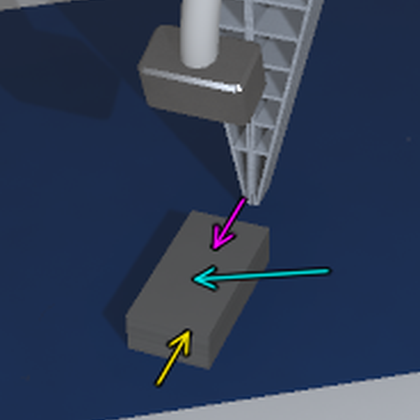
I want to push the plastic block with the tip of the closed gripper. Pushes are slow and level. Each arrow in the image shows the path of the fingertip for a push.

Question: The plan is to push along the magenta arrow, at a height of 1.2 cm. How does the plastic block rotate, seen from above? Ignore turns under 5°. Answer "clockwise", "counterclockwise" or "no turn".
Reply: no turn
